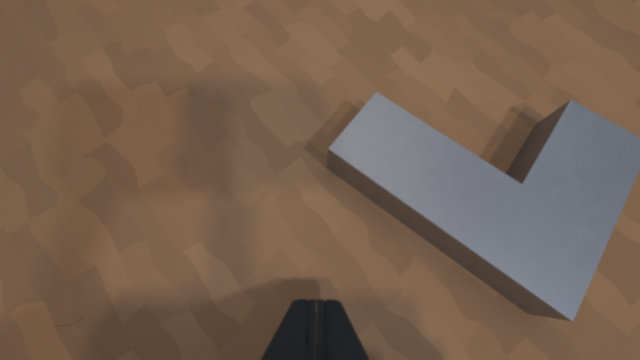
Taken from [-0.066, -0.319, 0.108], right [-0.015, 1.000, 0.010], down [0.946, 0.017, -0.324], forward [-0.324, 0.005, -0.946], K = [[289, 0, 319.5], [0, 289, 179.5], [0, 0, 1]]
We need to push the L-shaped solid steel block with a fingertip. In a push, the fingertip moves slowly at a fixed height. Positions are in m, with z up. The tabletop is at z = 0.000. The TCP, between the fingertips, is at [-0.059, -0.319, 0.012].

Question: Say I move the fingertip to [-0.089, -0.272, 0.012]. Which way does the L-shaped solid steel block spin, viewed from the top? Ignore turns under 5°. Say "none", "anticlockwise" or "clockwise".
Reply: none

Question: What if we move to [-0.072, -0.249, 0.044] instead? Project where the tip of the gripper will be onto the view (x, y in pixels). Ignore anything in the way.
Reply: [637, 253]

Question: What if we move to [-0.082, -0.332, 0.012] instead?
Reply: [279, 228]

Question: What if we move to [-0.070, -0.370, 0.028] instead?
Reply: [125, 259]
